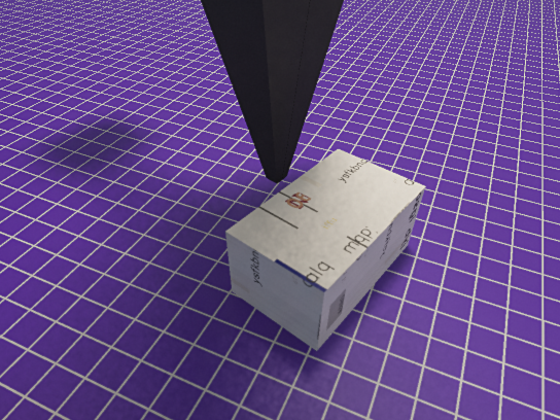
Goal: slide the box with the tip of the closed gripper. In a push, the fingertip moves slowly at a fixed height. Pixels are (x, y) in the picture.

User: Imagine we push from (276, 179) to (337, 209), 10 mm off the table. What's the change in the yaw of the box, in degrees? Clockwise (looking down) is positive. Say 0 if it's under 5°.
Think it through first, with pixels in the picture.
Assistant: In the picture, it goes mostly right.
The center of mass is at (328, 239). Projected to the push's height, it's at (327, 250).
The push's line passes above the center of mass.
Pushing right, above the center of mass, turns it clockwise.
Answer: 17
